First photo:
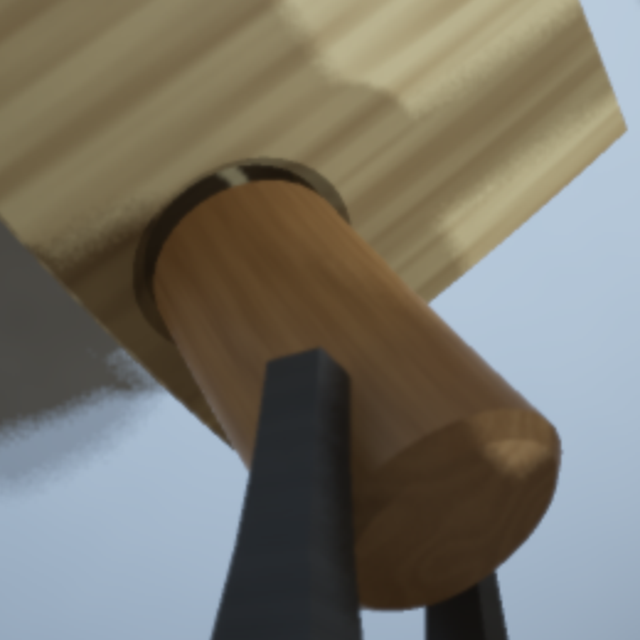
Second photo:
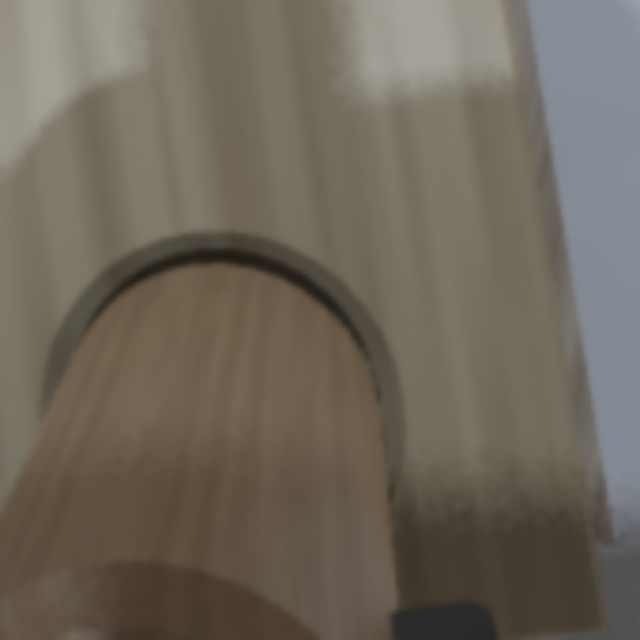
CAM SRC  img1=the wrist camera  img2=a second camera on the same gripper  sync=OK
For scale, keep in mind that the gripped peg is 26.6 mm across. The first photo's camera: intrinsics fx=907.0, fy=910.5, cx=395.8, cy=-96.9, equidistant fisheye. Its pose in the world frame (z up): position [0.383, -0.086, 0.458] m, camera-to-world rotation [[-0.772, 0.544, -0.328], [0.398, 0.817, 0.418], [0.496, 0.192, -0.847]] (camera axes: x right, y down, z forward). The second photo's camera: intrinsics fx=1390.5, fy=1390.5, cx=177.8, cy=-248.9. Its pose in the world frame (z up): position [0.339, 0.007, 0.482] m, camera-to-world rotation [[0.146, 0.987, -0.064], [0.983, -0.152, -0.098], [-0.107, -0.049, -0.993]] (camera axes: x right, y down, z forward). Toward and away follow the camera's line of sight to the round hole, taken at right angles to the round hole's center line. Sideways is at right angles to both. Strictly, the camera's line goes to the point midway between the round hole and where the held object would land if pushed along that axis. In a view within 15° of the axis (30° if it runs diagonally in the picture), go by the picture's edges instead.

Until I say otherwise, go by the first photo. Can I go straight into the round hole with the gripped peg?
Yes. It's lined up and straight, so guide it straight in.
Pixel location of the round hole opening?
(246, 261)
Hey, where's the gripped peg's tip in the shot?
(247, 262)
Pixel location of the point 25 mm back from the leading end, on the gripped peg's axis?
(331, 376)
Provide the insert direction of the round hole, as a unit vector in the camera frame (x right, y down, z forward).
[-0.50, -0.19, 0.85]
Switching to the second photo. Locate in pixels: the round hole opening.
(220, 417)
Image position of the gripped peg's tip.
(220, 417)
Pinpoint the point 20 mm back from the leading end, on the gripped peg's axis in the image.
(198, 541)
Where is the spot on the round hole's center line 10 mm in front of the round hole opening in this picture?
(210, 473)
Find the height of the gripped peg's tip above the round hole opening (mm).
0
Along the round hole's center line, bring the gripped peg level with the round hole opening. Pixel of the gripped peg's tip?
(221, 417)
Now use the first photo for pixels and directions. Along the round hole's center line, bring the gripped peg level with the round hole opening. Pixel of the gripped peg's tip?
(246, 262)
